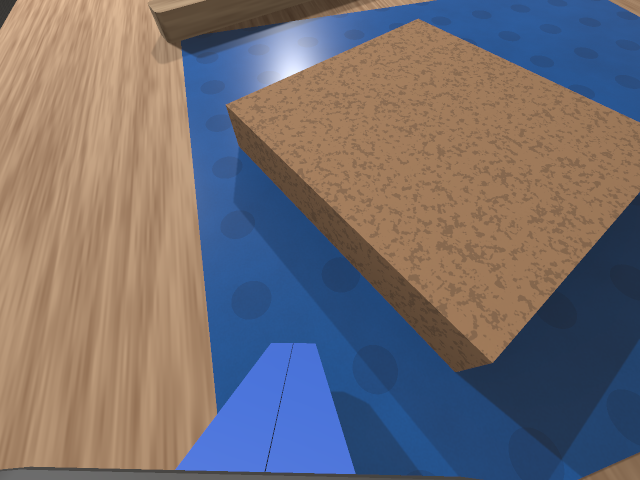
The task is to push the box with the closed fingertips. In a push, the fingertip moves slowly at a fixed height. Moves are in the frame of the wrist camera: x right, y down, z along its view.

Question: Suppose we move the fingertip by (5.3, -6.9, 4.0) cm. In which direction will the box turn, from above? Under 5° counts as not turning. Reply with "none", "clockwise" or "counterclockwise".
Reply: none

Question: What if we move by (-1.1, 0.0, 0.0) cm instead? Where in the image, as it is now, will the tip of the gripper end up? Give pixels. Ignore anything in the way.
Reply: (263, 348)

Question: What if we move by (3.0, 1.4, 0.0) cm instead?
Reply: (379, 388)
